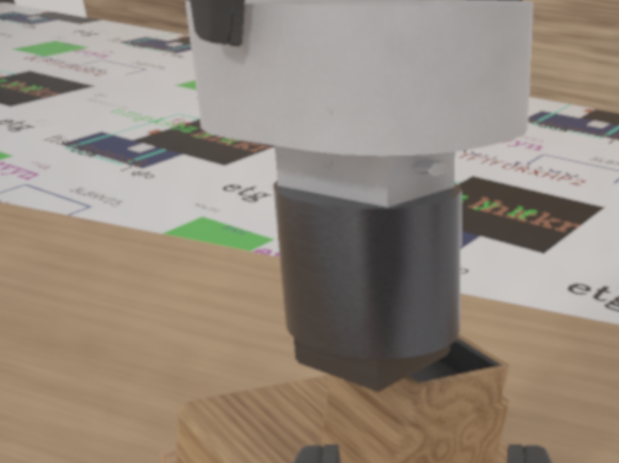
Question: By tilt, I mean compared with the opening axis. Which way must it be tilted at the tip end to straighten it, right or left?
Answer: left
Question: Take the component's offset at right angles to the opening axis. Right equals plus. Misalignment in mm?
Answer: -11 mm
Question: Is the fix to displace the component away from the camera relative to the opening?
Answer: Yes
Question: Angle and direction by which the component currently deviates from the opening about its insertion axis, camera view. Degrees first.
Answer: 13° counterclockwise
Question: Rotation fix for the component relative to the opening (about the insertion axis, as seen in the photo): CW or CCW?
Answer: CW
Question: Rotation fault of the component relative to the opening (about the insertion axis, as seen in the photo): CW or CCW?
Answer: CCW
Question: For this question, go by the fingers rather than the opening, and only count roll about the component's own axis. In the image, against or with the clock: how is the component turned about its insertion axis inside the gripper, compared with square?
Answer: against the clock
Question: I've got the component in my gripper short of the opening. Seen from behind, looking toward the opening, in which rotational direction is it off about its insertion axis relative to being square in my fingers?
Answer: Counter-clockwise
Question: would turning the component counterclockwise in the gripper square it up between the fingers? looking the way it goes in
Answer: no
